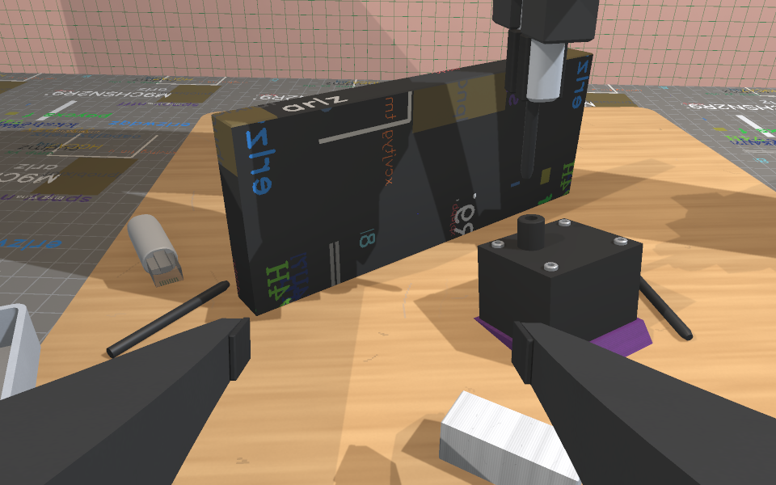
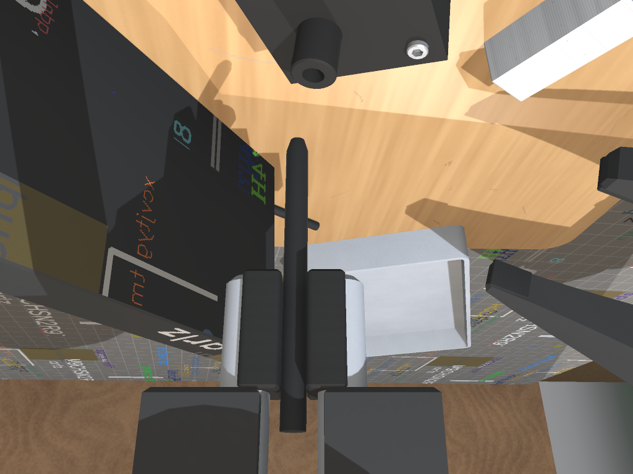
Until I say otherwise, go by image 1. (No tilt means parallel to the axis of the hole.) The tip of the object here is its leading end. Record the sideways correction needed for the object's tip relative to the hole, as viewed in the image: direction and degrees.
Right, 4°

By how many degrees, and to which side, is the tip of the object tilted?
4° to the left

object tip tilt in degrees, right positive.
-4

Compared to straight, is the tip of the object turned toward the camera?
No

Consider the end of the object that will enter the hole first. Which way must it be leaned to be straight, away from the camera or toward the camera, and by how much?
Toward the camera, 6°

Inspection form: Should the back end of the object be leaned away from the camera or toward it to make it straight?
The back end should be leaned 6° away from the camera.

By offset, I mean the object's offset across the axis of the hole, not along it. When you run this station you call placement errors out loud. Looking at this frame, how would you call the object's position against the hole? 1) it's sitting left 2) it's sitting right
1

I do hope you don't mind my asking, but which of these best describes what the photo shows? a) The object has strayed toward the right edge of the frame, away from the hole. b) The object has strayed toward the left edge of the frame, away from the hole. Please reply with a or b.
b

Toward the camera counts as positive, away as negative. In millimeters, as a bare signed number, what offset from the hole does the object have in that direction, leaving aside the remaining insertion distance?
-0.7

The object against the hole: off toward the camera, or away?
away

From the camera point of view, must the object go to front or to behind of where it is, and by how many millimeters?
To front, 0.7 mm
